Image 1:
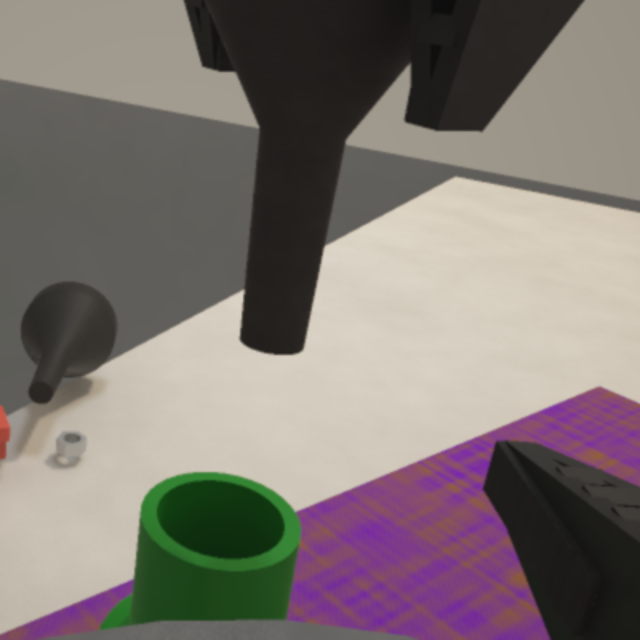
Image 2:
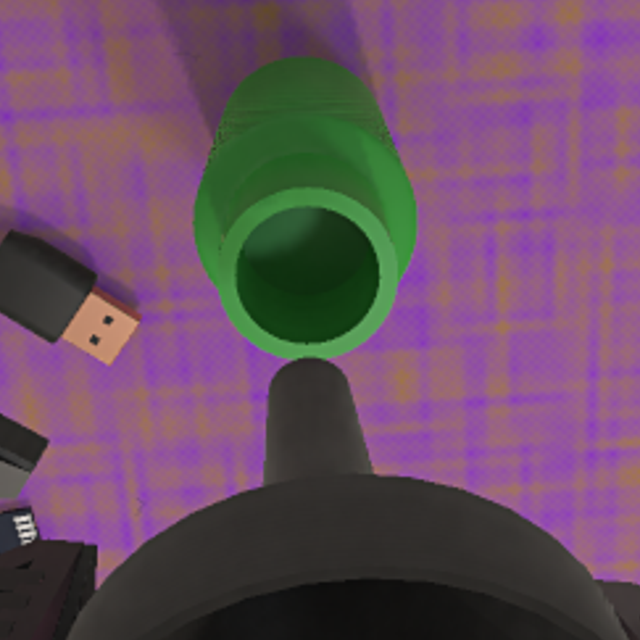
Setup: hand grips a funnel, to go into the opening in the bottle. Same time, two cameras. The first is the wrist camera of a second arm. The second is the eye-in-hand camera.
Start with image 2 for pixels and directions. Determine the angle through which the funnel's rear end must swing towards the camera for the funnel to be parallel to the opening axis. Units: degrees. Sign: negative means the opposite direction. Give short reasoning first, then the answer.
If it were straight, the funnel would be seen about 23° from end-on
It's seen about 25° from end-on
Its rear end leans 25 - 23 = 2° away from the camera, so its tip points towards the camera
Answer: 2

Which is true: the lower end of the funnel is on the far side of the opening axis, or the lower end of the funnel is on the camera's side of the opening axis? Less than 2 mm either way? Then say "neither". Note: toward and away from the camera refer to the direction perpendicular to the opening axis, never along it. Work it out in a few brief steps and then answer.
Image 2: tip at (309, 394), opening at (307, 276)
Image 1: tip at (271, 342), opening at (220, 516)
Let g be the gap along the axis, d the offset away from image 2's camera, and s the offset to the right in image 2
s ≈ -0.3 mm
In image 2 it looks 12.9 mm out along the axis: 0.3 g + 0.95 d = 12.9
In image 1 it looks 24.0 mm out along the axis: 0.82 g + 0.39 d + 0.42 s = 24.0
Solving: g = 27.0 mm, d = 5.0 mm
Answer: far side

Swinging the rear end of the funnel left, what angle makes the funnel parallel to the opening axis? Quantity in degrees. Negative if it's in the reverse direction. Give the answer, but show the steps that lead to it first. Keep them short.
Tip at (309, 394)
30 mm back along its center line: (325, 544)
If it were straight, that would be at (313, 534)
The difference has a component of 11.0 px right
At about 11.69 px/mm, that's 11.0 / 11.69 = 0.9 mm
Its rear end leans asin(0.9 / 30) = 2° that way, so its tip points left
Answer: 2

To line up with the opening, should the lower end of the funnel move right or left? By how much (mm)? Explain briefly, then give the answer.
Tip at (309, 394), opening at (307, 276)
Gap along the axis ≈ 27.1 mm
Pushed straight in, it lands at (306, 312)
Its miss has a component of 2.2 px left
Scale that way ≈ 7.67 px/mm
Offset = 2.2 / 7.67 = 0.3 mm
Answer: right, 0.3 mm
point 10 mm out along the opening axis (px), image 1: (228, 457)
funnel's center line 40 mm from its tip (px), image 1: (315, 48)
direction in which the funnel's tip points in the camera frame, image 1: [-0.11, 0.96, 0.27]
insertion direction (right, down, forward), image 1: [-0.09, 0.95, 0.31]
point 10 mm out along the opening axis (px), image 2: (308, 301)
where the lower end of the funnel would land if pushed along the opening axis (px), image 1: (247, 508)

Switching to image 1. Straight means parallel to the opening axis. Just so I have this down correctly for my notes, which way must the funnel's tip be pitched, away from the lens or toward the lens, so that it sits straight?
Away
